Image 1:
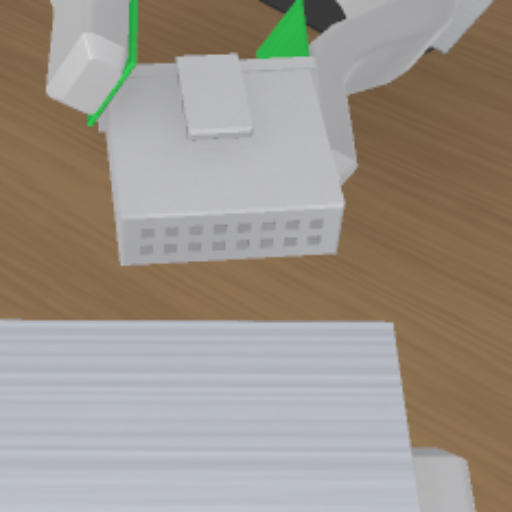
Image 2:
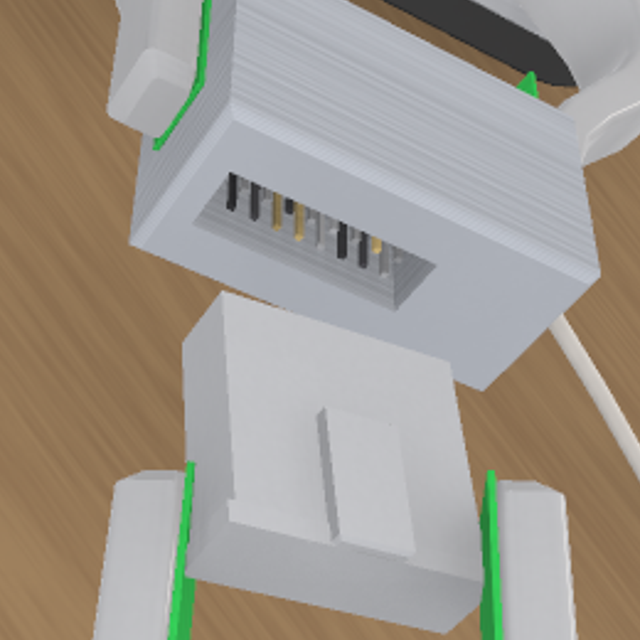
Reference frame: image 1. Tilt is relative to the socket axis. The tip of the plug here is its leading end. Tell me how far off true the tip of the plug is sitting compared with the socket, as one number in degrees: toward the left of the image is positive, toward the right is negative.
-6°
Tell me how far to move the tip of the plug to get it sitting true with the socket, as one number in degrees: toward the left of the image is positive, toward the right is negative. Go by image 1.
6°
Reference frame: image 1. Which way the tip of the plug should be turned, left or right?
It should be turned to the left.
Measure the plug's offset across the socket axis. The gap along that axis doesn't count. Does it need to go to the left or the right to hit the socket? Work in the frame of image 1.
left
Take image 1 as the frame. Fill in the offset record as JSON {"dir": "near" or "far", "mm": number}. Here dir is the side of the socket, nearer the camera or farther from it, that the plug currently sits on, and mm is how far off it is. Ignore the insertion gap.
{"dir": "near", "mm": 2.8}
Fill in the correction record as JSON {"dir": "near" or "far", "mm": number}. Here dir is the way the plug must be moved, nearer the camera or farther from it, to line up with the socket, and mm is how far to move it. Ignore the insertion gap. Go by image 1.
{"dir": "far", "mm": 2.8}
